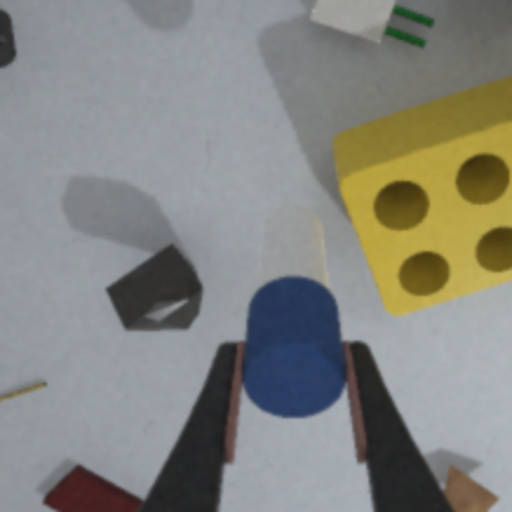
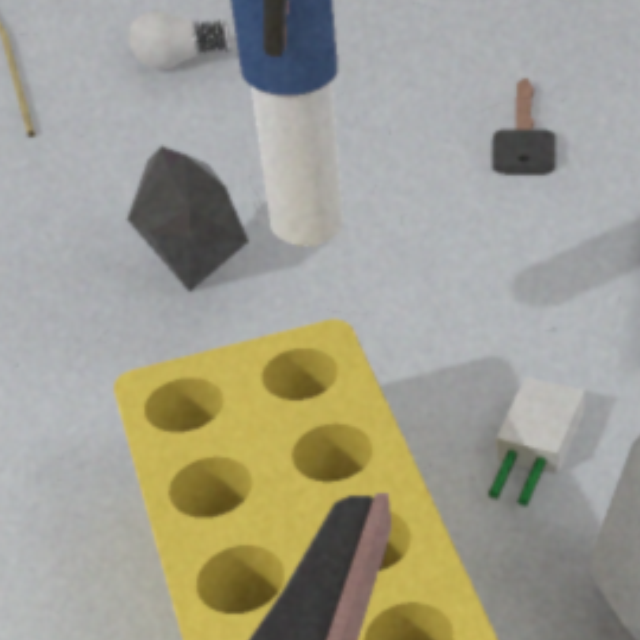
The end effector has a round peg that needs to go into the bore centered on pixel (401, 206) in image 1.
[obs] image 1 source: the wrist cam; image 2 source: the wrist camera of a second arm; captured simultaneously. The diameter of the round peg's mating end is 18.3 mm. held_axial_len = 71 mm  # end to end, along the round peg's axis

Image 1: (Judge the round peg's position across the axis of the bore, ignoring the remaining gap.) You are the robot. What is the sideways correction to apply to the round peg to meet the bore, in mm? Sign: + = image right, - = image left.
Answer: +35.1 mm

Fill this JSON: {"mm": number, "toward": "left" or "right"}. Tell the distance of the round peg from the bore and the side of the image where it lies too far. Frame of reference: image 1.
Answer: {"mm": 35.1, "toward": "left"}

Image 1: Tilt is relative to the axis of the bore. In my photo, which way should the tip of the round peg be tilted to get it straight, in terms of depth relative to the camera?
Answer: Toward the camera

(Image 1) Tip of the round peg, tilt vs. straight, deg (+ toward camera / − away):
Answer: -2°
